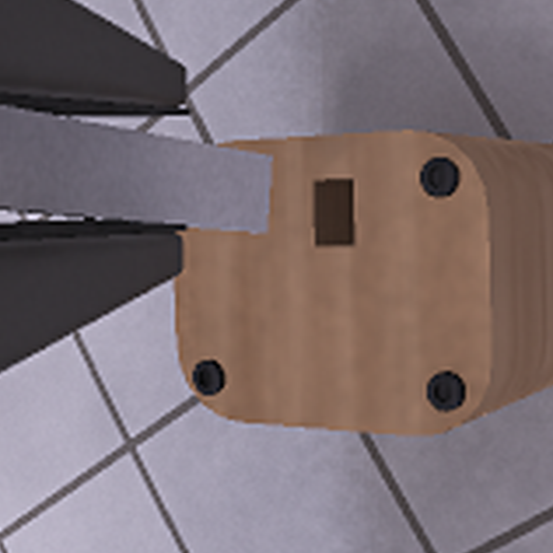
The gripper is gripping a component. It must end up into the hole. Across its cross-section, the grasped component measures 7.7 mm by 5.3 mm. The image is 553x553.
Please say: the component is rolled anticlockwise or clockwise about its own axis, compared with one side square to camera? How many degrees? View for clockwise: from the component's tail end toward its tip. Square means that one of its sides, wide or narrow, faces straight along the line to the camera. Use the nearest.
Anticlockwise, 4.9°
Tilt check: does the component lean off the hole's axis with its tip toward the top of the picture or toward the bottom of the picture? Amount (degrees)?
Down, 4.8°
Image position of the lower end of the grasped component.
(248, 193)
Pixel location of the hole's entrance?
(333, 213)
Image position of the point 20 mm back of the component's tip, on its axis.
(118, 175)
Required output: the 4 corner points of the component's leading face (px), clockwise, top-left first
(230, 155), (272, 156), (267, 232), (225, 230)
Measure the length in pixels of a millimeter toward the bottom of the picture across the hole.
8.5
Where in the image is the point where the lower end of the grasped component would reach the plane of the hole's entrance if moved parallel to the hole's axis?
(348, 192)
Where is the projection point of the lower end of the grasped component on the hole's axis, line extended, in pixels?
(232, 216)
